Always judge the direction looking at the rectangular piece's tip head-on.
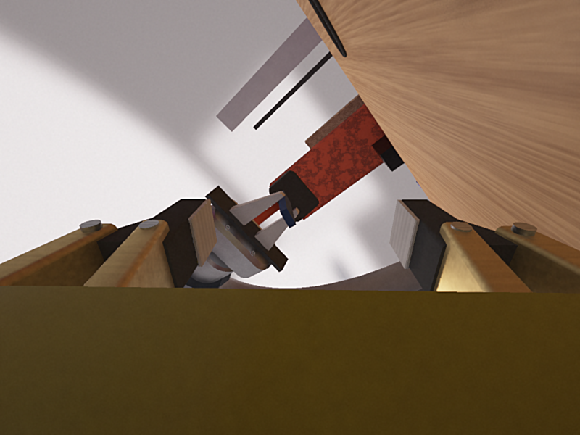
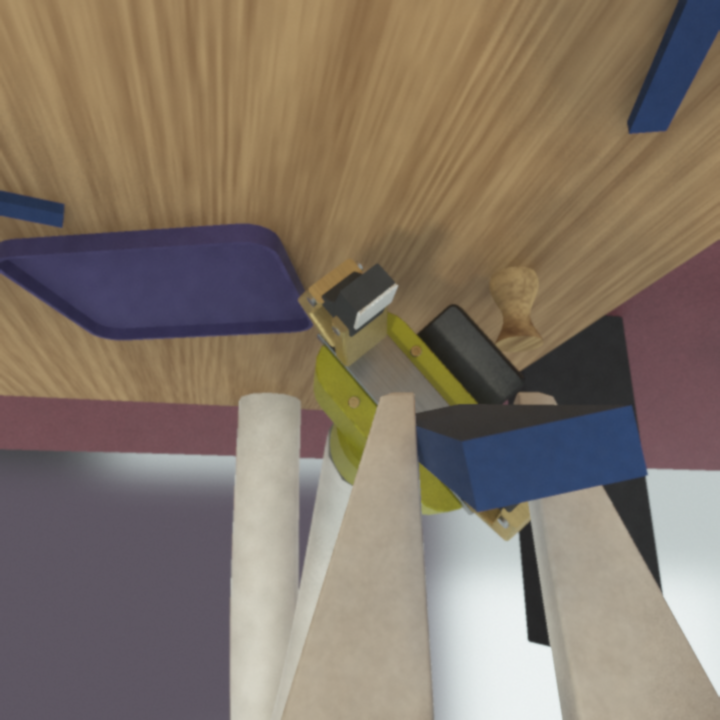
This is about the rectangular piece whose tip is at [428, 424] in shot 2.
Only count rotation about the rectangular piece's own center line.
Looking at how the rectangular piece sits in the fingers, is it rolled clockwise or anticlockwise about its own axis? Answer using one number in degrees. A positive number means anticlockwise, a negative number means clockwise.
-12
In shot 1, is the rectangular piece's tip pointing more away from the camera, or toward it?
Toward
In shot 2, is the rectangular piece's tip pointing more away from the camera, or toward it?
Away
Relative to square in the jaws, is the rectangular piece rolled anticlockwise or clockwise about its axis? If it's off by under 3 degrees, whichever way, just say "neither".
Clockwise
